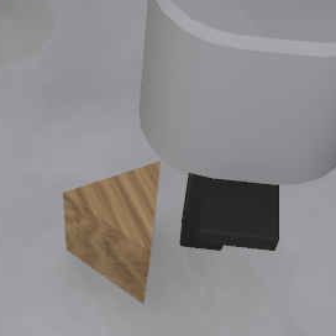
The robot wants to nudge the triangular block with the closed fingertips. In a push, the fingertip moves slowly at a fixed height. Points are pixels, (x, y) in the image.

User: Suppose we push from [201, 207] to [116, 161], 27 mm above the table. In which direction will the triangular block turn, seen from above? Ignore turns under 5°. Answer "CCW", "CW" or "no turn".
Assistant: CCW
